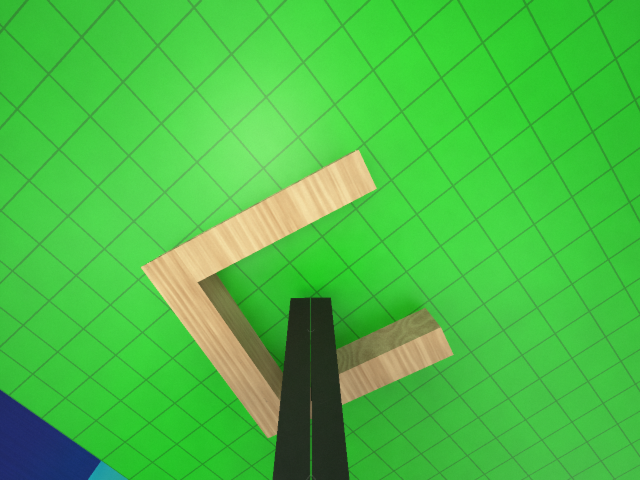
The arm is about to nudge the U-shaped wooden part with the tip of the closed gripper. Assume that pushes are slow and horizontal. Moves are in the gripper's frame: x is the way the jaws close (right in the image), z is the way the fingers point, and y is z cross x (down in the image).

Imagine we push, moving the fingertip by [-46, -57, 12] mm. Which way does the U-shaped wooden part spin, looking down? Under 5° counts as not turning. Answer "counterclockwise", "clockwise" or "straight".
counterclockwise

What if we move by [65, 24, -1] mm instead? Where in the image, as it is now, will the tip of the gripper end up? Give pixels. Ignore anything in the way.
[447, 346]

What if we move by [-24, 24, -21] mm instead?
[251, 389]

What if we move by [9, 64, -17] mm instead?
[329, 435]
